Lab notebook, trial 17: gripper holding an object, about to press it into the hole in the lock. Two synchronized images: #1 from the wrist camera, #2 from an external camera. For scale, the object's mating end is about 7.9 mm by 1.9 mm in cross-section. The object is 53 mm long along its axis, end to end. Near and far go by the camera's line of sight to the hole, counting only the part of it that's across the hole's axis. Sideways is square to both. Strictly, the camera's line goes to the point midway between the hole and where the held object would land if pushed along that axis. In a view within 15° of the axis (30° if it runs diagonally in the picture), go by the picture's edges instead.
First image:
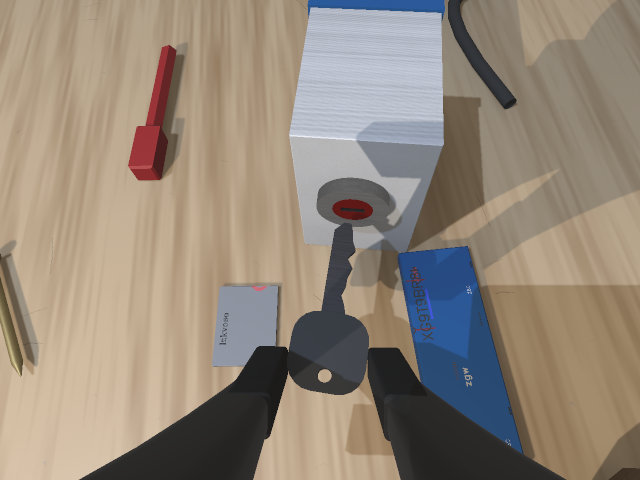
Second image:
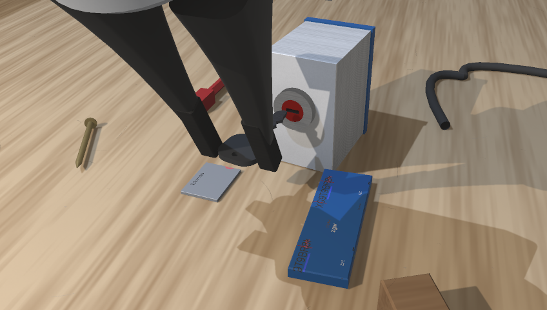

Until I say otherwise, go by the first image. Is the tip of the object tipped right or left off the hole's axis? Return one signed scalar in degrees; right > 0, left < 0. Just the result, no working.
+3
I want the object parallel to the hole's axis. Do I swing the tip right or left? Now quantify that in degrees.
3° left
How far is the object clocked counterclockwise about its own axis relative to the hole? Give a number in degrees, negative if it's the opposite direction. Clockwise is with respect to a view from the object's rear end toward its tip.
0
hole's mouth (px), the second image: (292,111)
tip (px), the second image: (285,112)
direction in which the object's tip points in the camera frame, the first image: [0.16, -0.90, 0.40]
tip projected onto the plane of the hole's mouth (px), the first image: (349,205)
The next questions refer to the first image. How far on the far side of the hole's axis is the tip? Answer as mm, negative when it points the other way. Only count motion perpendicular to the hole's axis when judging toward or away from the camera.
-3
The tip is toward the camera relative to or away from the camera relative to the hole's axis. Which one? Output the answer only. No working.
toward
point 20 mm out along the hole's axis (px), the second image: (276,127)
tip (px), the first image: (347,224)
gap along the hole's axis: 7 mm
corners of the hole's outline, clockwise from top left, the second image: (285,107), (298,110), (298,114), (286,111)
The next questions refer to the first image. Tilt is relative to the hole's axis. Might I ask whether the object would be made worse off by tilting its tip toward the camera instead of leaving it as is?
Yes
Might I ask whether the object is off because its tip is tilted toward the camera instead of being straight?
Yes
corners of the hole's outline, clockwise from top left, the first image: (340,207), (364,209), (364,212), (340,210)
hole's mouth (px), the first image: (352,209)
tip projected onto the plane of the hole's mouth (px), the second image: (290,106)
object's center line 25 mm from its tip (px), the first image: (336,296)
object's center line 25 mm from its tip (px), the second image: (261,133)
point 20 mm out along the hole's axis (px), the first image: (348,263)
